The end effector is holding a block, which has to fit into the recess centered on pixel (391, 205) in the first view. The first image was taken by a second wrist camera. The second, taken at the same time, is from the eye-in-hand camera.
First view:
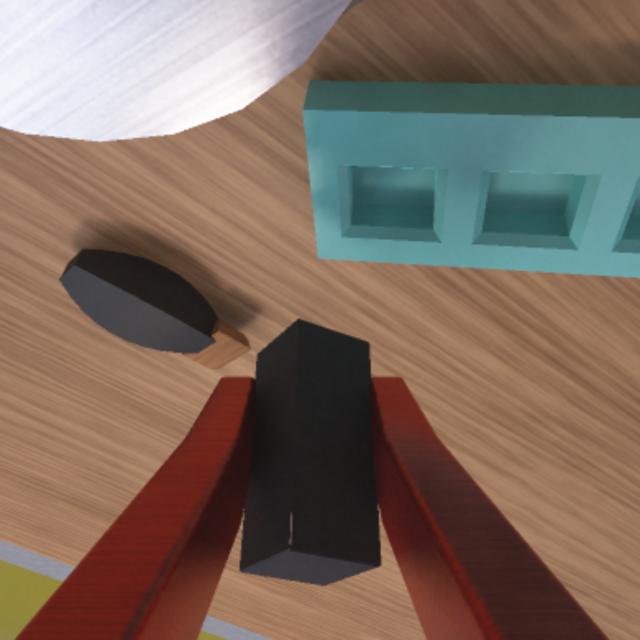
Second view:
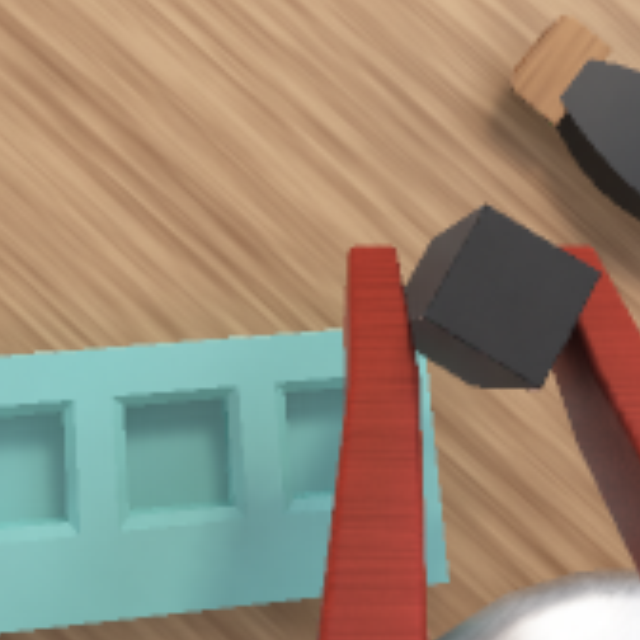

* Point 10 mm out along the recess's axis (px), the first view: [389, 242]
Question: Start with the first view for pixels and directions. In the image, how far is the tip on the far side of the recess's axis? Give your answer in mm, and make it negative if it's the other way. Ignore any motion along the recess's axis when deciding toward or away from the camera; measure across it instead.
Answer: 22.2
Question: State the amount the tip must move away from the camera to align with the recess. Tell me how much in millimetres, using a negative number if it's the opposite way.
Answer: -22.2
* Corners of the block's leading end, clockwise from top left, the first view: [257, 352], [298, 317], [369, 341], [324, 373]
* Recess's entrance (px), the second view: [341, 442]
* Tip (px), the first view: [312, 347]
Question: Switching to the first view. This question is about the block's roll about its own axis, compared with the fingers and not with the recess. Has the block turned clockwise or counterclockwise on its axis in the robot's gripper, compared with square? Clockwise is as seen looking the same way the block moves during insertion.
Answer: Clockwise
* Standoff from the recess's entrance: 21.5 mm
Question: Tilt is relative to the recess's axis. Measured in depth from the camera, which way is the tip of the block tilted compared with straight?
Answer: Toward the camera
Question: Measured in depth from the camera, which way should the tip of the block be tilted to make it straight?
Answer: Away from the camera
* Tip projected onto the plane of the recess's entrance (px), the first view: [324, 264]
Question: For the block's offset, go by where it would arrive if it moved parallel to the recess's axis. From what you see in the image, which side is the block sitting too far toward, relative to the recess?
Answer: The left
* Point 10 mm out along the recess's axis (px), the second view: [354, 448]
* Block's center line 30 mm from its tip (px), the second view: [495, 299]
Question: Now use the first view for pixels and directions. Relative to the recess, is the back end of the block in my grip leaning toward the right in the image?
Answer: Yes
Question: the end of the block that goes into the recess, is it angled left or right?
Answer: left
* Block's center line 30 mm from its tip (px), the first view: [309, 507]
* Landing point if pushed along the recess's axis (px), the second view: [413, 313]
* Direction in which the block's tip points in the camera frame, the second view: [-0.02, 0.25, 0.97]
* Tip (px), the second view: [451, 312]
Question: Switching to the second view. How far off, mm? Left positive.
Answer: -13.6 mm
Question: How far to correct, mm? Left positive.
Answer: 13.6 mm
